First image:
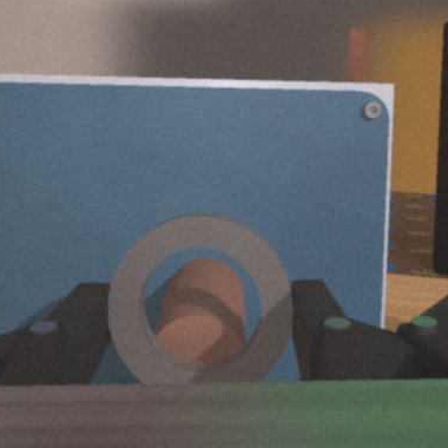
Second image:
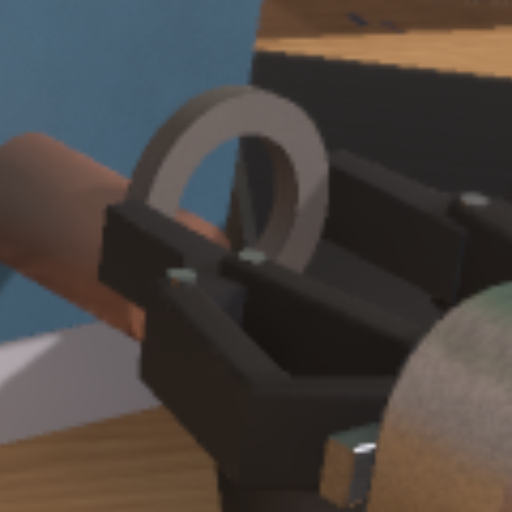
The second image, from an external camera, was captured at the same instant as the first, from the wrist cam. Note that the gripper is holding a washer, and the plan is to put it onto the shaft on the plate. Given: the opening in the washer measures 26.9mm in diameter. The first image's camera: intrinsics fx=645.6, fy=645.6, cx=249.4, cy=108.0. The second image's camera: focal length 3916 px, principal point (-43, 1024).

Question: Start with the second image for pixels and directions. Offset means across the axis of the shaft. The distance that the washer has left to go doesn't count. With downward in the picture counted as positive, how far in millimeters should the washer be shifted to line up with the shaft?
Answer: +14.8 mm
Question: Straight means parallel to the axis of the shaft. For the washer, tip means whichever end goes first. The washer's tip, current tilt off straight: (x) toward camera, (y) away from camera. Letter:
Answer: y
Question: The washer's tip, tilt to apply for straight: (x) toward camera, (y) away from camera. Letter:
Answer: x
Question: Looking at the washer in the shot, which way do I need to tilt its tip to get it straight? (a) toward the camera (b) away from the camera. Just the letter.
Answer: a
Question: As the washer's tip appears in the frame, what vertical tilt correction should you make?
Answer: Tip tilted up
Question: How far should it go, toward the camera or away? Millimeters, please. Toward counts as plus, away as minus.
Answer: -6.7 mm
